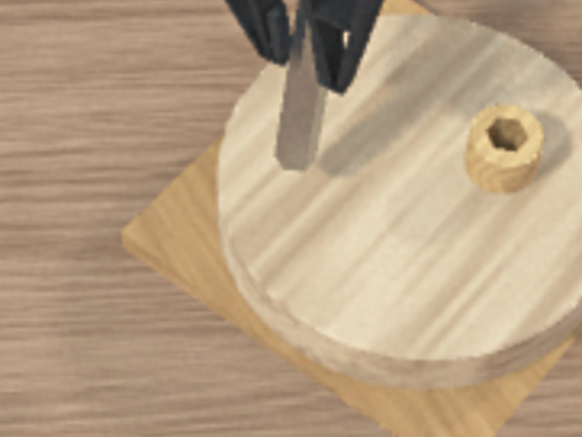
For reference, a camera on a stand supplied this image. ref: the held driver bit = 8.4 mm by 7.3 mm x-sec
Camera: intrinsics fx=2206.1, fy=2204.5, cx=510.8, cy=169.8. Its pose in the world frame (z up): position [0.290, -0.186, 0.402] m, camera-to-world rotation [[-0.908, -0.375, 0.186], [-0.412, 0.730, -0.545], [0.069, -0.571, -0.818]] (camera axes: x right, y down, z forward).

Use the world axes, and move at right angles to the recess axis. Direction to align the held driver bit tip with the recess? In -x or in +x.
-x
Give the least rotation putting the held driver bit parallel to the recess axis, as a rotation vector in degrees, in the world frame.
[-11, -2, -1]
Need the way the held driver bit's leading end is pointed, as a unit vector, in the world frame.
[0.05, 0.18, -0.98]
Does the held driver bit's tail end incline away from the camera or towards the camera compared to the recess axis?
Away
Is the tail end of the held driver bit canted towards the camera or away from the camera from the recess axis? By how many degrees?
Away, 11 degrees
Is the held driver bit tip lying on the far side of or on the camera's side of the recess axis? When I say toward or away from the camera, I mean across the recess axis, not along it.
Camera's side
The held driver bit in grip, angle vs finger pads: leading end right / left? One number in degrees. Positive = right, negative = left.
-4
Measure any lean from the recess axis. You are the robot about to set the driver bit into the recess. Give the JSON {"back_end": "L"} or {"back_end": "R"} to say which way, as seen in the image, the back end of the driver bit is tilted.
{"back_end": "R"}
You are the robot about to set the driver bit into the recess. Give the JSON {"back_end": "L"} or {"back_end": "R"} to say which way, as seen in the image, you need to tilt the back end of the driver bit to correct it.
{"back_end": "L"}
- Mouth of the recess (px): (507, 134)
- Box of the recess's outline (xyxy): [486, 117, 528, 151]
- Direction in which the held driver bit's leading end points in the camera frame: [-0.18, 0.67, 0.72]
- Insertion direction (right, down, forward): [-0.13, 0.53, 0.84]
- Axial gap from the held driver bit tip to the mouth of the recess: 1.8 mm
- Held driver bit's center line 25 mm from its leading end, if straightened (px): (300, 88)
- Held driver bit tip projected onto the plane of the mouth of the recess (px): (294, 163)
